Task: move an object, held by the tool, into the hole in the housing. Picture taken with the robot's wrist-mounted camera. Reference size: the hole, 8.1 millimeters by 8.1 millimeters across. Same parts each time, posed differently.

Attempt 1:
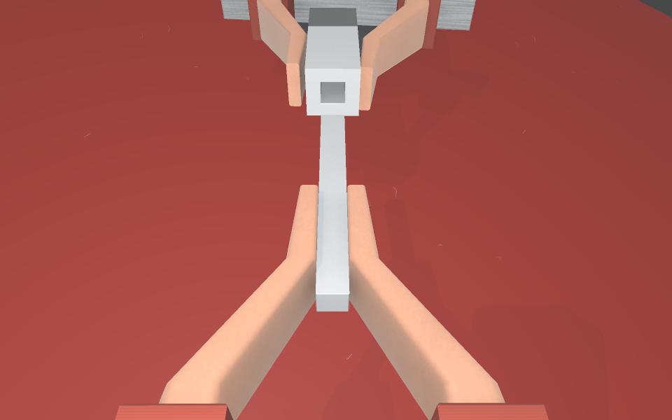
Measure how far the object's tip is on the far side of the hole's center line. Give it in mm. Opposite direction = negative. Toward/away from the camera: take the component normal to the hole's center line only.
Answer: 0.0

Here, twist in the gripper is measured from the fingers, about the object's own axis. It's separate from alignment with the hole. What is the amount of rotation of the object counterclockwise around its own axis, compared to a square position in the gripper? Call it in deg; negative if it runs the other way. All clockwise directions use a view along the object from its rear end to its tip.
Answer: 0

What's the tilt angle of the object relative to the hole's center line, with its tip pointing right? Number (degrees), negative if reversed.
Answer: 0

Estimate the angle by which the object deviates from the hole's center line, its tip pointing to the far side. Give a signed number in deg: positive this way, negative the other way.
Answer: 0
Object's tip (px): (332, 123)
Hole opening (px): (332, 93)
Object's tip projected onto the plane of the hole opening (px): (332, 93)

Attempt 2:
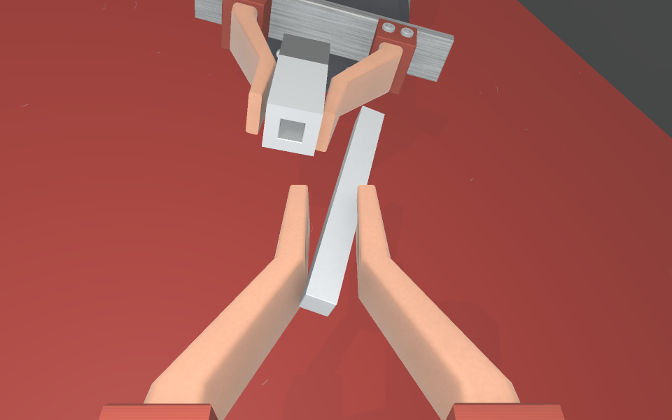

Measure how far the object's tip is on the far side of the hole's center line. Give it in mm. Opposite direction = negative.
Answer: -12.7

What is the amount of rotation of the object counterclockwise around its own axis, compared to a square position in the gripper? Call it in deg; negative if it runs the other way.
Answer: -16

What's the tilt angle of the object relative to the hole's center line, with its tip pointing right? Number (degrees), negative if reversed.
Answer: 10

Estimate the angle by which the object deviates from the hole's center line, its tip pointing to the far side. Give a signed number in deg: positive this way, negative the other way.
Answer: -5
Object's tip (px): (369, 117)
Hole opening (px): (291, 131)
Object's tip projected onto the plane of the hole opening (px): (369, 106)

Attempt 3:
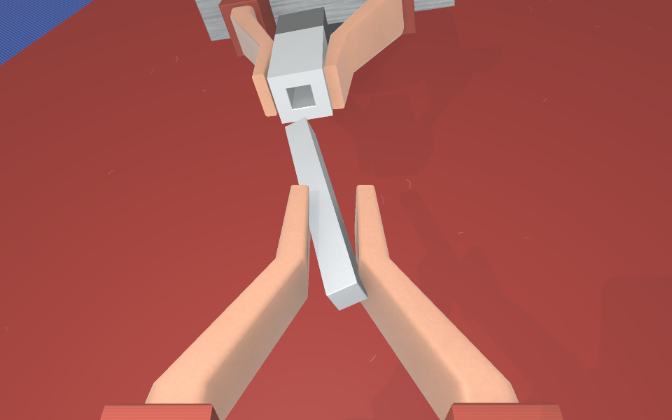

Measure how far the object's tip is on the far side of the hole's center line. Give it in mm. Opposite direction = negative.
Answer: 1.5

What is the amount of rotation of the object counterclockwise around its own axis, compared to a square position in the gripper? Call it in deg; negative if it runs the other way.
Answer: 23

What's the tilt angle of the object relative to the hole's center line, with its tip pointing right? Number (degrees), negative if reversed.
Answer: -12

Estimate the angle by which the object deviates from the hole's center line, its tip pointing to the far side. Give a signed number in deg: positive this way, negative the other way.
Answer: 4
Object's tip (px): (300, 129)
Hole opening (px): (301, 97)
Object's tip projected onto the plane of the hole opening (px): (302, 101)
